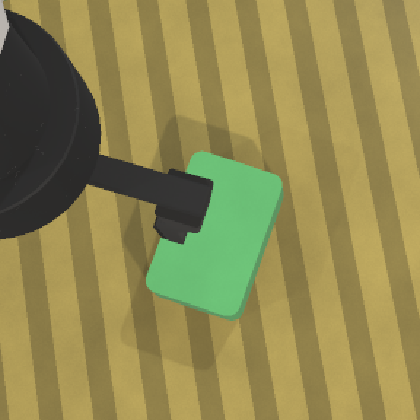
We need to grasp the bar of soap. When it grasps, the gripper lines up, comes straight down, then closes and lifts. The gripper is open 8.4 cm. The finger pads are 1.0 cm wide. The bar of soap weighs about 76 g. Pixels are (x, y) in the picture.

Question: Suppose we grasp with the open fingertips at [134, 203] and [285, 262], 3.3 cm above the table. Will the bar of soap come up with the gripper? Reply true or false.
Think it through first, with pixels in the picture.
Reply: Way in: clear.
Between the pads: nothing. They close 1.0 cm short of it.
Answer: false
